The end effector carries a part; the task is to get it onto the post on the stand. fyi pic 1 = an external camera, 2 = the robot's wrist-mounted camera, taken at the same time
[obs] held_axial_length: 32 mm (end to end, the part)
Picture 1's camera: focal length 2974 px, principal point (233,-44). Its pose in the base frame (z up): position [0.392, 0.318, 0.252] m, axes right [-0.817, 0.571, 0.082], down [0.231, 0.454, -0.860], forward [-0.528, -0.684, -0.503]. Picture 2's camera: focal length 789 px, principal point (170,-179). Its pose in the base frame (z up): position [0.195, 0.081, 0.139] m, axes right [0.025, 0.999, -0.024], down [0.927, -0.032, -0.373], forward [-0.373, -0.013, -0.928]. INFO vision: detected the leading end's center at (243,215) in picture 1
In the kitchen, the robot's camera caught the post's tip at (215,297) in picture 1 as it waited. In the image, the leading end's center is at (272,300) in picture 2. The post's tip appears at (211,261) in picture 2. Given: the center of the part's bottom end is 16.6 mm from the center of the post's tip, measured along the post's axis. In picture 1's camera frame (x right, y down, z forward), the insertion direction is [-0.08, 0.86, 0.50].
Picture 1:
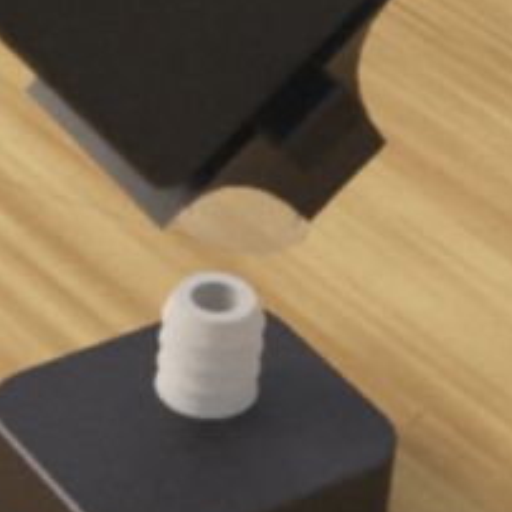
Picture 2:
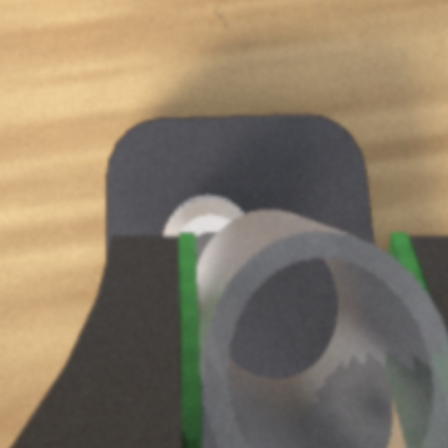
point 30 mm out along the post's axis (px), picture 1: (235,94)
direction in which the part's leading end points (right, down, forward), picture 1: [-0.12, 0.86, 0.50]
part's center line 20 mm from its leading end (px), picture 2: (302,339)
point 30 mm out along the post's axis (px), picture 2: (219,310)
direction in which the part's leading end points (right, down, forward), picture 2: [0.00, 0.40, 0.92]
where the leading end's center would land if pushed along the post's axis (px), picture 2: (259,274)
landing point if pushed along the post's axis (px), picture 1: (231,325)
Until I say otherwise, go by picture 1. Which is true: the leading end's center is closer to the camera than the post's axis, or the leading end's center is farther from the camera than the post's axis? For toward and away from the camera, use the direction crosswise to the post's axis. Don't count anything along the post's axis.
closer
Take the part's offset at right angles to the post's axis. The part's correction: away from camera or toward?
Away from the camera.
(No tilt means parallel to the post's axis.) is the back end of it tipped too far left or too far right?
right
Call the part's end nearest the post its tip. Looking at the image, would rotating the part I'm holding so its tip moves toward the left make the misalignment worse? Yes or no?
Yes
